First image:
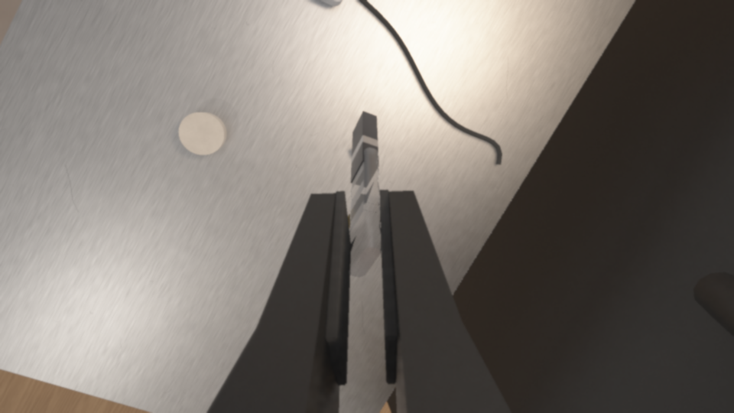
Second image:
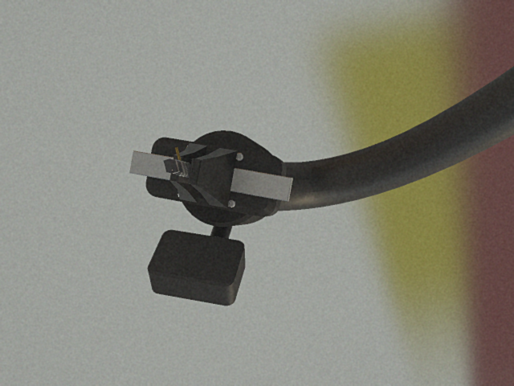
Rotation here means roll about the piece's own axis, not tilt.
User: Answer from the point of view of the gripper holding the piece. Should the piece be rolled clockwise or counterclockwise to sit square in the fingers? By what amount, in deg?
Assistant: Counterclockwise, 25.7 deg

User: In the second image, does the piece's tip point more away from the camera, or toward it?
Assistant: Toward

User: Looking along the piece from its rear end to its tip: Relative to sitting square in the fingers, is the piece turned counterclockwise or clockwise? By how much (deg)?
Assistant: Clockwise, 25.7 deg
